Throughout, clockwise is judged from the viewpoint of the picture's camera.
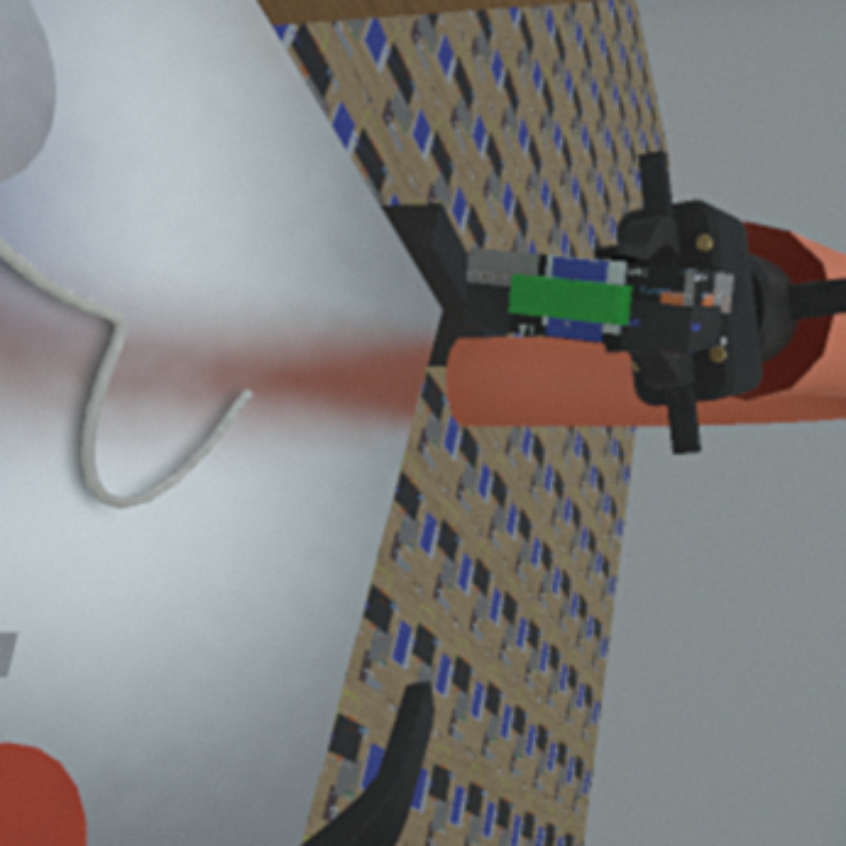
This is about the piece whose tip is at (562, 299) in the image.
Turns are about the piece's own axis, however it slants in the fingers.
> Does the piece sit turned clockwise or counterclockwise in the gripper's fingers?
Clockwise
